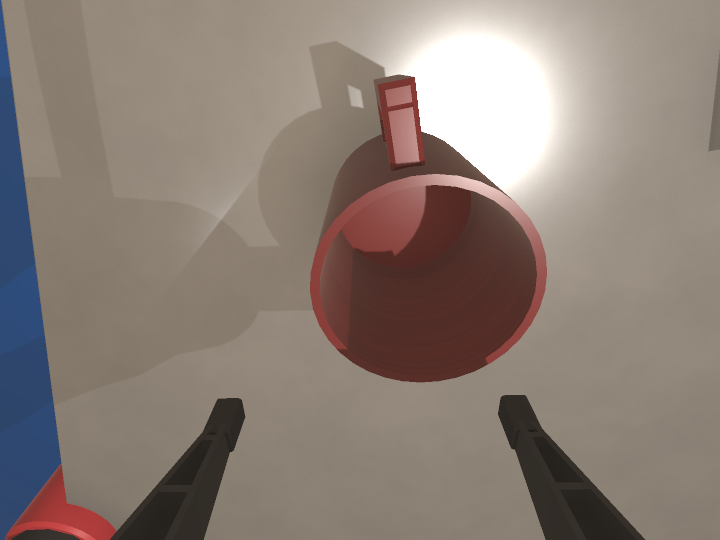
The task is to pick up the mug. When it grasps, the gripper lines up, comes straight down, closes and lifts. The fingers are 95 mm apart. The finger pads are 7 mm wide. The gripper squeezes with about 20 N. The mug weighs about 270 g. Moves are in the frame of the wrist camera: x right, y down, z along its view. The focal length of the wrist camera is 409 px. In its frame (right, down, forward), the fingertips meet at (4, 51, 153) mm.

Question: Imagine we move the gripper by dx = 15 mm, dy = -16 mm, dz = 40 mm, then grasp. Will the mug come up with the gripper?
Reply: No.

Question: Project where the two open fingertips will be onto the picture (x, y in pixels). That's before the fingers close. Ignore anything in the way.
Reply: (299, 345) and (501, 342)

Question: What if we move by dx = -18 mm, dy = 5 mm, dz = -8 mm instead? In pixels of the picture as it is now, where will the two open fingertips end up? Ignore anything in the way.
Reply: (187, 429) and (455, 427)

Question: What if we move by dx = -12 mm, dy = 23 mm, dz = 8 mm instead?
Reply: (221, 460) and (462, 458)

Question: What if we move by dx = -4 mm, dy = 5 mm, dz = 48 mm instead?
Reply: (263, 385) and (457, 383)

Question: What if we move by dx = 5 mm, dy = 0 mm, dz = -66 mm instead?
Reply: (178, 511) and (627, 508)
